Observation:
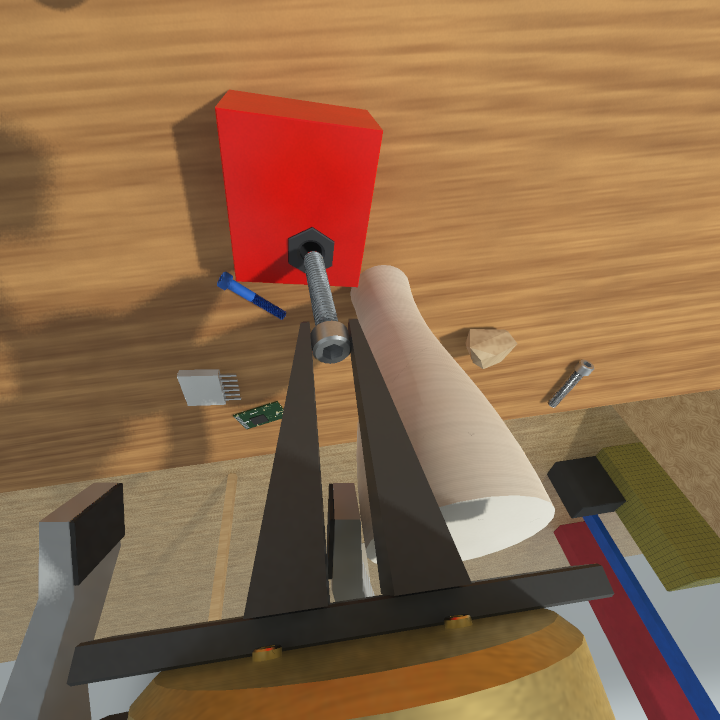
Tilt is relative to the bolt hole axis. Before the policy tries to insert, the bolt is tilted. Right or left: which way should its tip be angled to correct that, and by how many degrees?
Right, 4 degrees

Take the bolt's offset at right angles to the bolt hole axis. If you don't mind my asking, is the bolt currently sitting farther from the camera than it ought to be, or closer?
closer

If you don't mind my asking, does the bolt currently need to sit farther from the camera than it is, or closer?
farther

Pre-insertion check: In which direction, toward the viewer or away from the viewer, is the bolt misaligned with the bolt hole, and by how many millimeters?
Toward the viewer, 2.0 mm

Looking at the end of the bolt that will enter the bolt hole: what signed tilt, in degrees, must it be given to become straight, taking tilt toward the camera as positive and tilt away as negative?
-4°

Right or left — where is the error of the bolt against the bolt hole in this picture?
Right
